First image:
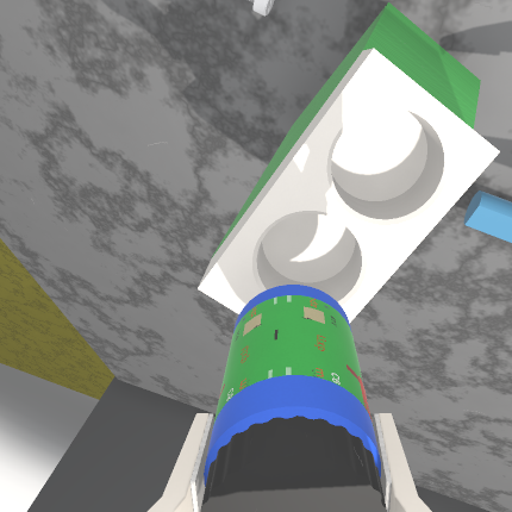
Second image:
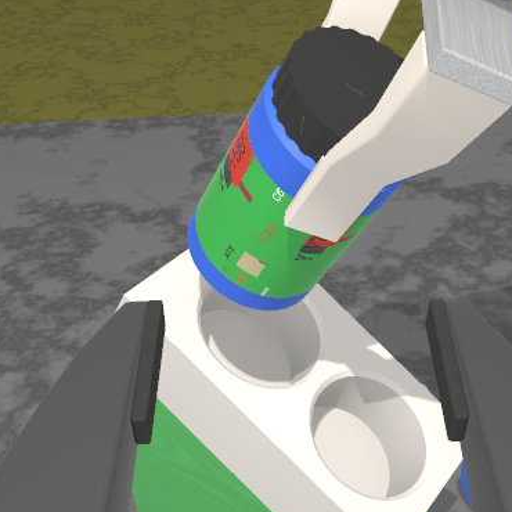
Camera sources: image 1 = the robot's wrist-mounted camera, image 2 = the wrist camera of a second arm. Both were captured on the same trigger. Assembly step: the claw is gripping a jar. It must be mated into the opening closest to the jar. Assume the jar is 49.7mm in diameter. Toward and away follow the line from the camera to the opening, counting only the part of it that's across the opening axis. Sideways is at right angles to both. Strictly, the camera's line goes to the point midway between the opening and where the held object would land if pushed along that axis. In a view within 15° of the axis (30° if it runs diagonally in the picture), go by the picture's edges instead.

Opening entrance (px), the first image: (309,264)
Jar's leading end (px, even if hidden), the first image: (292,334)
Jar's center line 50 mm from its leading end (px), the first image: (293,423)
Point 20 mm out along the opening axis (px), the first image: (310,284)
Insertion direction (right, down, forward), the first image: [-0.01, -0.33, 0.95]
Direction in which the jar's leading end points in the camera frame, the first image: [-0.04, -0.33, 0.94]
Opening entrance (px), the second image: (263,325)
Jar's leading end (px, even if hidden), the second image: (251,253)
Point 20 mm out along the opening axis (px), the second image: (285,299)
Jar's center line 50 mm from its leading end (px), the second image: (312,165)
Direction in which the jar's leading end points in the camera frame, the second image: [-0.43, 0.46, 0.78]
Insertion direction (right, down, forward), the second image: [-0.43, 0.48, 0.77]
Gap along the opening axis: 30.6 mm
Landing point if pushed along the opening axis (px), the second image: (221,297)
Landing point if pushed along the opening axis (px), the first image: (294,298)

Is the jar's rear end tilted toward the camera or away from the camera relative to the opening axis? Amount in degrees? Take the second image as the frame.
Toward, 1°

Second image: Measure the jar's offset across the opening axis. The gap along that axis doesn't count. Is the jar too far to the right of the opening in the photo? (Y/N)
N

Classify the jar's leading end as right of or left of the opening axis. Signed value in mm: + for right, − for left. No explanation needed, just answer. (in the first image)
-7.3

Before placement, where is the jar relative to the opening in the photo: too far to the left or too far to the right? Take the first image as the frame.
It's too far to the left.
